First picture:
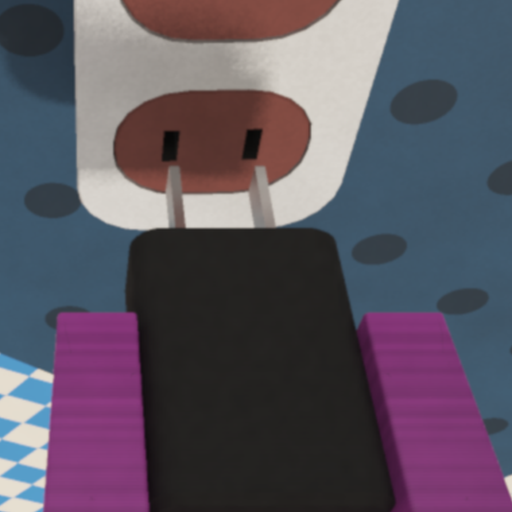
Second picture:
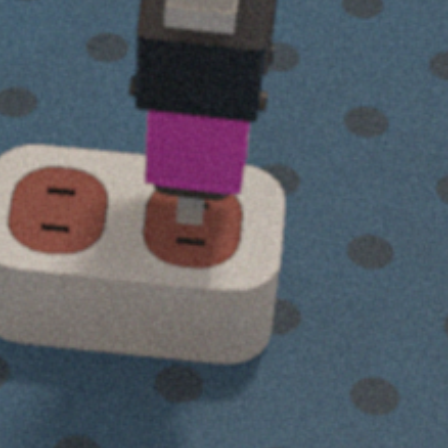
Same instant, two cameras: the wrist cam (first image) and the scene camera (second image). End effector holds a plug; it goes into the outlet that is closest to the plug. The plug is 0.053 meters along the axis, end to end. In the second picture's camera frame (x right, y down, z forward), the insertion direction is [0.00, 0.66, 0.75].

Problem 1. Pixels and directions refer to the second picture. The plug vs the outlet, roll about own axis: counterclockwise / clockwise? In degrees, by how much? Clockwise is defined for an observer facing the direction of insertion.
2° clockwise
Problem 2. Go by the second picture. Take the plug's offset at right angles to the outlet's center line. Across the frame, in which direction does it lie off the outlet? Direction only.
left
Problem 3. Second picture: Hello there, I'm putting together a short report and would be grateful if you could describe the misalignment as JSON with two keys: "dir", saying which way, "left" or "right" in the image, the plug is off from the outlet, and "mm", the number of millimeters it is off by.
{"dir": "left", "mm": 0.6}
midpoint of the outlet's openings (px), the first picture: [211, 145]
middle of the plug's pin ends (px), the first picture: [214, 177]
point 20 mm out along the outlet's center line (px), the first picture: [225, 250]
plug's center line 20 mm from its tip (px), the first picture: [229, 289]
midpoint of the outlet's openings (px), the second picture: [192, 222]
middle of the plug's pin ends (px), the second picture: [192, 204]
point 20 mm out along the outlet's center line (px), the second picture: [197, 167]
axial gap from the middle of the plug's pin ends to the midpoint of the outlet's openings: 7.0 mm
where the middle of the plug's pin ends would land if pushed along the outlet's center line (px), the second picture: [190, 223]
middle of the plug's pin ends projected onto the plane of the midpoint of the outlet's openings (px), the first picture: [209, 142]
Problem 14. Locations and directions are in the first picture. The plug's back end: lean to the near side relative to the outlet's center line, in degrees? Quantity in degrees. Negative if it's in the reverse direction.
0
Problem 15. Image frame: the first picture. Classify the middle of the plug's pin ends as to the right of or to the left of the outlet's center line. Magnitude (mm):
0.2 mm left
